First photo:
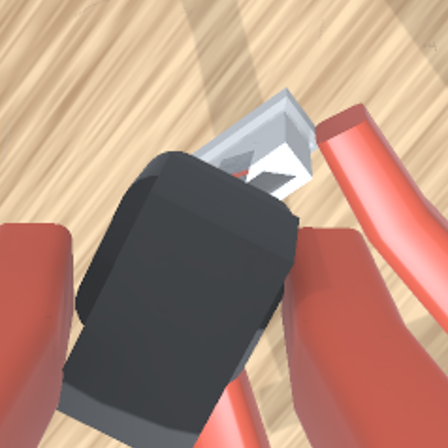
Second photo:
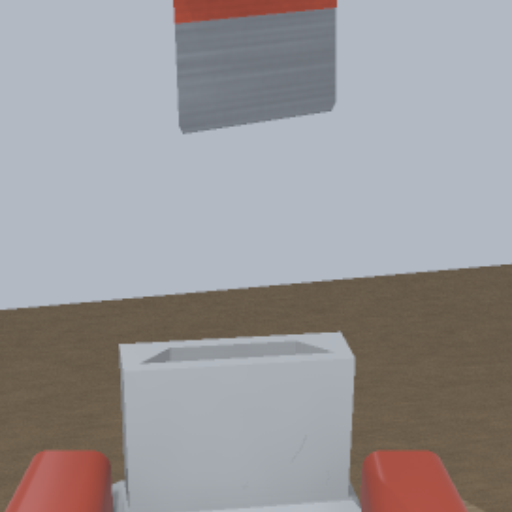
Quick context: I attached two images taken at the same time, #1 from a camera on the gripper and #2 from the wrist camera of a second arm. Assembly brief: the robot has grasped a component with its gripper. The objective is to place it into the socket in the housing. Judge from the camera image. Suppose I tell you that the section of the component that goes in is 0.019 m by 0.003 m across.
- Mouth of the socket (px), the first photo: (233,205)
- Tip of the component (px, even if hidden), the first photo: (211,207)
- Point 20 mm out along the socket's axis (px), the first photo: (229,257)
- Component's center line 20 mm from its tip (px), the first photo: (192,259)
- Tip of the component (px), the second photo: (251,120)
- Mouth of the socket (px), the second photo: (235,351)
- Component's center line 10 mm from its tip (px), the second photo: (249,13)
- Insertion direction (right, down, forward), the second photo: [0.00, 0.88, 0.47]
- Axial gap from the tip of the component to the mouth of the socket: 21.3 mm
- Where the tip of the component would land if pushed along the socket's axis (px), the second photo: (249,321)
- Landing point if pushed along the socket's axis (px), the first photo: (217,156)
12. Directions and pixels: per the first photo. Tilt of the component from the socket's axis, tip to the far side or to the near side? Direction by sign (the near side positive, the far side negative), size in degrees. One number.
-2
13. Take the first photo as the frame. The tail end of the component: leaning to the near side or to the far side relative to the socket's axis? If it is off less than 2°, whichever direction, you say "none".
Near side
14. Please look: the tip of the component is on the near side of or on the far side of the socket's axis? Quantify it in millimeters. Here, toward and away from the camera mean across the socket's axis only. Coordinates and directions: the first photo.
7.1 mm to the near side
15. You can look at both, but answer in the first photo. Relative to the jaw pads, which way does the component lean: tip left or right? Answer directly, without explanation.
Right
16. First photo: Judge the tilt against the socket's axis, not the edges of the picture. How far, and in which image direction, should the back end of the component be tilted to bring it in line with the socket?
4° to the right
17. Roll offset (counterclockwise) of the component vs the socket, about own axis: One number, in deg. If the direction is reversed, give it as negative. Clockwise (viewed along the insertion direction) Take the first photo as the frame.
27
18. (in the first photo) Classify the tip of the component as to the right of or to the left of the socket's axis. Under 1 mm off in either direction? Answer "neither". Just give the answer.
Left
